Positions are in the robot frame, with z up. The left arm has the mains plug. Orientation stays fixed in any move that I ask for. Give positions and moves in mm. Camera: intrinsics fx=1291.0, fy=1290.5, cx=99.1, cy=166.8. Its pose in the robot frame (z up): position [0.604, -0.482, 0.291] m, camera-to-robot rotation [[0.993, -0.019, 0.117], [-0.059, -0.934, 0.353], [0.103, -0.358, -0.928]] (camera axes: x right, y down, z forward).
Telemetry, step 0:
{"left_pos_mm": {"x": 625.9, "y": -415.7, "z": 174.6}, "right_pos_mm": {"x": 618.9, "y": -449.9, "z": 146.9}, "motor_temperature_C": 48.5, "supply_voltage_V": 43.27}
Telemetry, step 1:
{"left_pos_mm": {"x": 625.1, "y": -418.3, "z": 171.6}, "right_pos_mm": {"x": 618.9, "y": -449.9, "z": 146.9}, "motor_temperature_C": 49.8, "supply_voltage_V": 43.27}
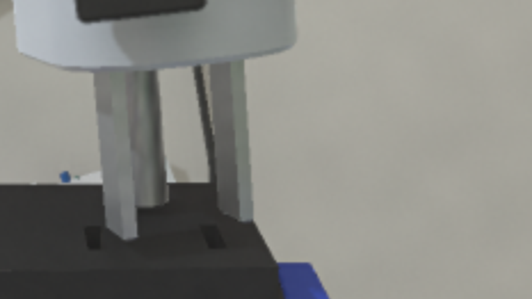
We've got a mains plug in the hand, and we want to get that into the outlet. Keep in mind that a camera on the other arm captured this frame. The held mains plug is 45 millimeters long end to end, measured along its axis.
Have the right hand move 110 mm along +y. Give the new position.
{"x": 618.9, "y": -339.9, "z": 146.9}
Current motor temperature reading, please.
49.8 C
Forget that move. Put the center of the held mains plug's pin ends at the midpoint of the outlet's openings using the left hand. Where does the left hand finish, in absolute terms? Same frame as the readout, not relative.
{"x": 623.8, "y": -417.7, "z": 168.8}
